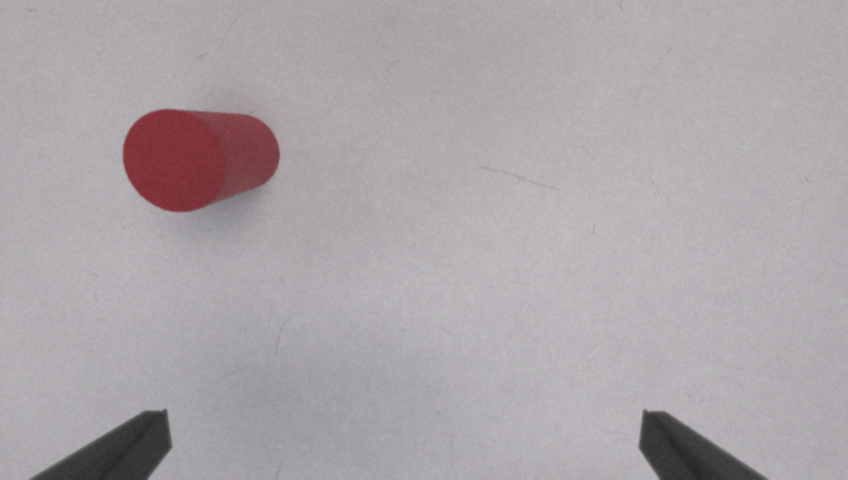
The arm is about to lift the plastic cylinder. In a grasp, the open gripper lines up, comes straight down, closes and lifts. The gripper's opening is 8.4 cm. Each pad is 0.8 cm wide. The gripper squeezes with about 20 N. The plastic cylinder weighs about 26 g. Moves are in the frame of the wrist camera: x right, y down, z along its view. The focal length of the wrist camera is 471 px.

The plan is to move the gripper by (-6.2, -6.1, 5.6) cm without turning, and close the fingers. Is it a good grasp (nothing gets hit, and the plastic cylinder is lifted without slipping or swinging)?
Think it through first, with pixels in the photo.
Open fingertips: (62, 149) and (345, 150)
Their height above the table: 3.4 cm
Way in: clear.
The fingers overlap it by 1.5 cm from their tips.
Width at the pads: 2.7 cm
Once gripped, the pads press on it head-on.
Weight: about 26 g
Center of mass: (213, 156), 0.3 cm horizontally from the middle of where it's gripped
The pads can hold that.
Answer: Yes.
